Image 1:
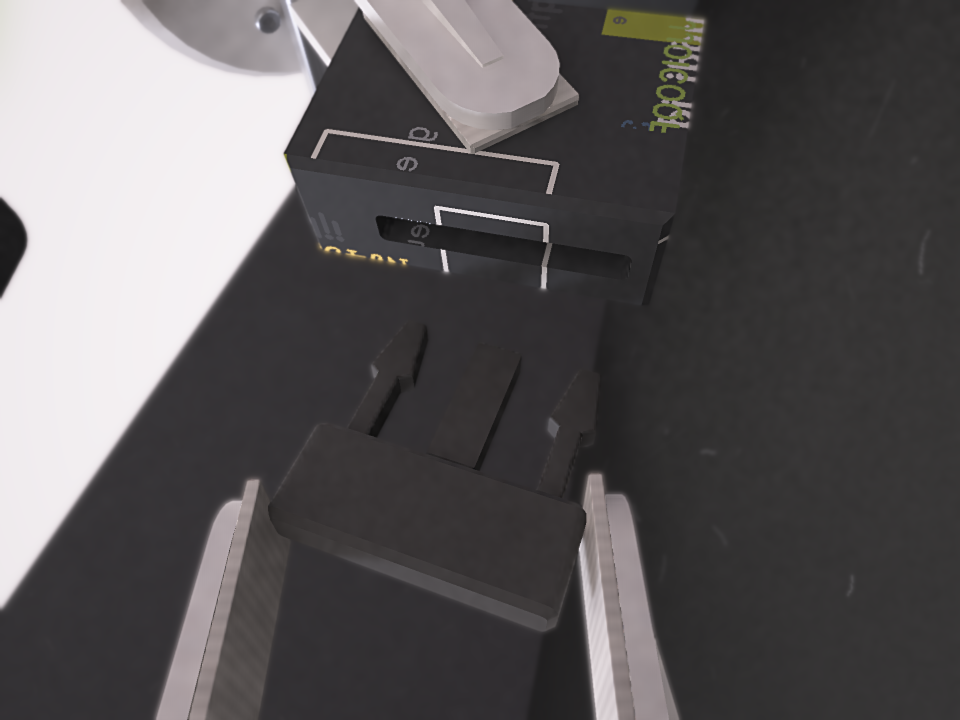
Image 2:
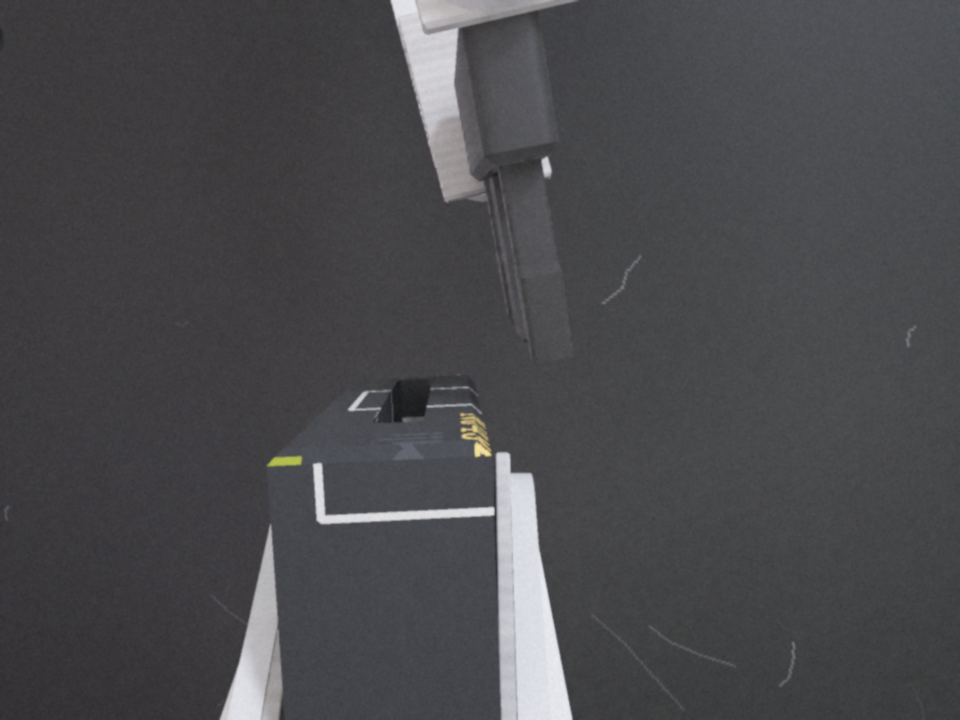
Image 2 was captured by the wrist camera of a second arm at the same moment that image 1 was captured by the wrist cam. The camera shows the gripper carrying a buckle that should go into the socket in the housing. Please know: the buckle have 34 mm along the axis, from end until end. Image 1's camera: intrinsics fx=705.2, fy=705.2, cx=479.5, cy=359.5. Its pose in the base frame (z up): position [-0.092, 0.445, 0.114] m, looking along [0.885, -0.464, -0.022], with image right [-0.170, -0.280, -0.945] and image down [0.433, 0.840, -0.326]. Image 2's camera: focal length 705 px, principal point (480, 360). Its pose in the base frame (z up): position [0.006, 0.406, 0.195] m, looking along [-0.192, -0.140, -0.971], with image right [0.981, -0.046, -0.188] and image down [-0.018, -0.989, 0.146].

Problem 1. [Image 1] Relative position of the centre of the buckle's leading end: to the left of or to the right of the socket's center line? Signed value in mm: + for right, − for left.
+4.1
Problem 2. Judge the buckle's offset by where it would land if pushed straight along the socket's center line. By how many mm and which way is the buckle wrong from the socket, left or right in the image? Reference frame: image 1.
4.1 mm right
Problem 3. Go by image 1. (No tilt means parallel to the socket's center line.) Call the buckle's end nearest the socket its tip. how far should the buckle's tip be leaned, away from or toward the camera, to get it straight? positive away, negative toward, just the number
-7°
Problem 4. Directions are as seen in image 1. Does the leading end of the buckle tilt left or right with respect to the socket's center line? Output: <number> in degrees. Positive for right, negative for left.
+7
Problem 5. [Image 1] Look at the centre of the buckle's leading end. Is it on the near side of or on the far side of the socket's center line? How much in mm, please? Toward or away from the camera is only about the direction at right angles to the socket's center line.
Far side, 15.5 mm
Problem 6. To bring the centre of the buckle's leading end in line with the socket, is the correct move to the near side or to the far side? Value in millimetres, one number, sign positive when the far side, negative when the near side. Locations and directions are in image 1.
-15.5
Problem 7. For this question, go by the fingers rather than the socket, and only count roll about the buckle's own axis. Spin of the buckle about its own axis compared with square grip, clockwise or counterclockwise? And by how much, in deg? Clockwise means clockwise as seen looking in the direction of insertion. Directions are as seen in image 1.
Clockwise, 1°
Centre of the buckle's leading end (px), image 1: (501, 354)
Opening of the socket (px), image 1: (500, 247)
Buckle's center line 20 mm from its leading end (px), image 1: (449, 471)
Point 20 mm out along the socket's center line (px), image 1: (460, 382)
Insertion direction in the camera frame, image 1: [0.24, -0.85, 0.46]
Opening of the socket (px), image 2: (408, 396)
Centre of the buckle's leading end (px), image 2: (536, 336)
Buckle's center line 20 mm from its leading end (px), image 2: (507, 170)
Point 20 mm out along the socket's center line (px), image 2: (399, 229)
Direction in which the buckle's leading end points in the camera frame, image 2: [0.18, 0.96, 0.21]
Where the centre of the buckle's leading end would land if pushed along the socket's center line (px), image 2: (537, 389)
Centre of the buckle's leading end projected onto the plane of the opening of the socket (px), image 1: (511, 316)
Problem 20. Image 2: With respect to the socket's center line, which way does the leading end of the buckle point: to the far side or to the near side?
Far side
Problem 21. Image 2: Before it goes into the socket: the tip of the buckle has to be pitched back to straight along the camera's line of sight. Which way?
Toward the lens
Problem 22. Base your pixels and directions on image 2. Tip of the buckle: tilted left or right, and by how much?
Right by 8°
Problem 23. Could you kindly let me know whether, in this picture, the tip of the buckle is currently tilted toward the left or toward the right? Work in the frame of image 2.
The tip is tilted toward the right.
